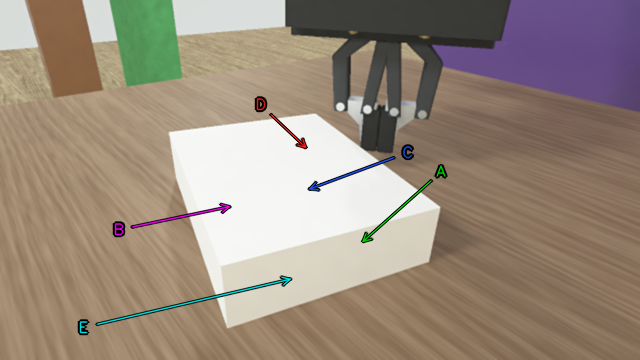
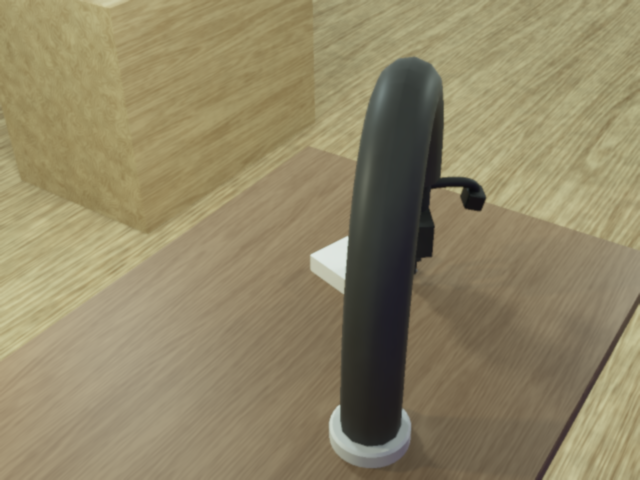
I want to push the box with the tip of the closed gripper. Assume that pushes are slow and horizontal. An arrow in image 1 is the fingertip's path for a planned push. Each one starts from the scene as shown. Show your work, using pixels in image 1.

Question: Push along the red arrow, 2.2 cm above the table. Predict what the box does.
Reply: Center of mass: (284, 189)
Path: (270, 114) to (305, 147)
Looking along the push, its line passes 2.1 cm left of the center of mass.
Pushing on the left turns it clockwise.
Answer: It slides, and turns clockwise by about 20° (seen from above).

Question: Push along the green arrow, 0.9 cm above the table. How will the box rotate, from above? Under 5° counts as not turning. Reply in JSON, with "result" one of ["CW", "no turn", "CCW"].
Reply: Center of mass: (284, 189)
Path: (431, 180) to (362, 241)
Looking along the push, its line passes 4.7 cm left of the center of mass.
Pushing on the left turns it clockwise.
Answer: {"result": "CW"}
